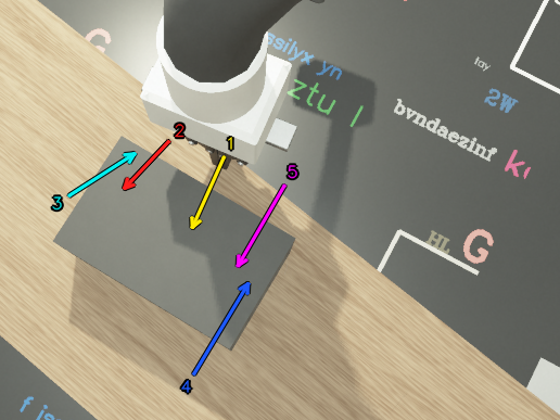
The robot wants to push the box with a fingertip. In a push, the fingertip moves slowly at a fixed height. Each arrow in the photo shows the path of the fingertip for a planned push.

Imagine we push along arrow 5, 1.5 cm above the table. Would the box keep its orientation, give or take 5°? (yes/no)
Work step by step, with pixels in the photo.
The push goes from (284, 185) to (238, 265).
In the photo, it goes mostly down.
The center of mass is at (178, 247). Projected to the push's height, it's at (181, 252).
The push's line passes right of the center of mass.
Pushing down, right of the center of mass, turns it clockwise.
Answer: no
